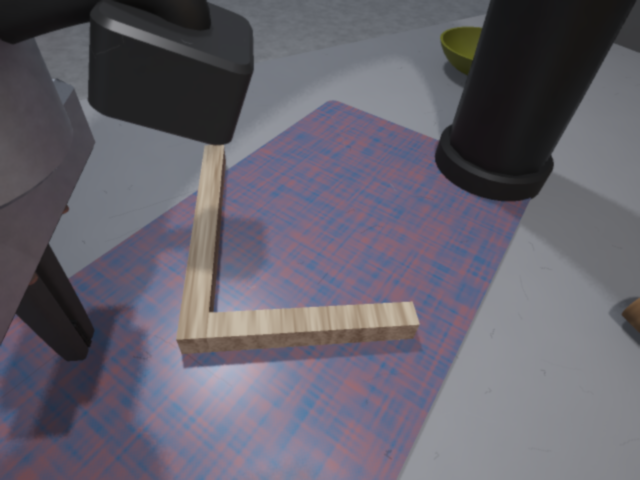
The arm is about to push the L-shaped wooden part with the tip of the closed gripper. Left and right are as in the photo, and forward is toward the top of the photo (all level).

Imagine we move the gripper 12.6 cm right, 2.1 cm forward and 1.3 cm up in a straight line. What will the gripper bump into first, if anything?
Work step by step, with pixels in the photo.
Path of the gripper's tip: [81, 345] to [339, 303]
Height above the table: 0.8 cm to 2.1 cm
After 4.3 cm, a finger hits the L-shaped wooden part at [178, 334].
Answer: The L-shaped wooden part
